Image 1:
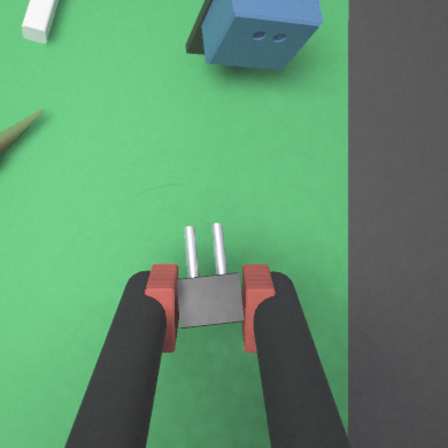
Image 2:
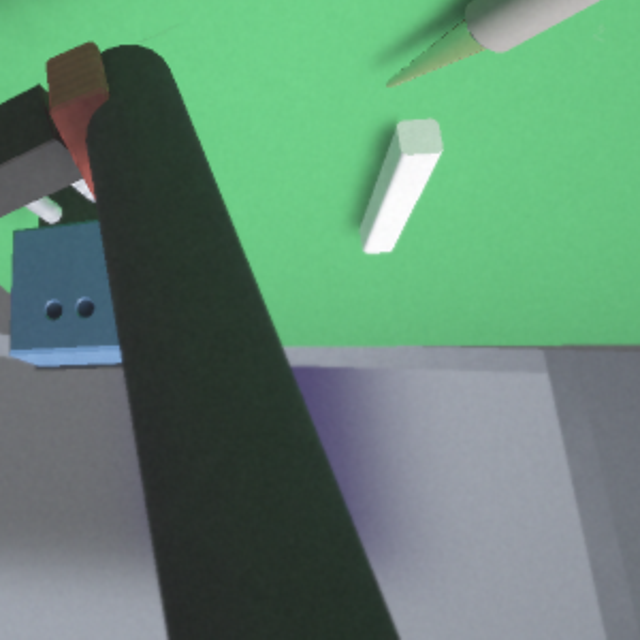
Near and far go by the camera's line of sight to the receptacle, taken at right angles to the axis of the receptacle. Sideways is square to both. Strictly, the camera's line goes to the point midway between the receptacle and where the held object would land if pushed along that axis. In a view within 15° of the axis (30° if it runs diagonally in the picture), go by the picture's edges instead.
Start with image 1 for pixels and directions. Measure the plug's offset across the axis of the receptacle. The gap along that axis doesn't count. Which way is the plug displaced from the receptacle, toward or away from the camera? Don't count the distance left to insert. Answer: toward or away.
toward
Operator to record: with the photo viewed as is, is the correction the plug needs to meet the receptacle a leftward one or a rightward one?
Rightward
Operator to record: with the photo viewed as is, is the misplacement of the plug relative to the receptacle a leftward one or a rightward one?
Leftward
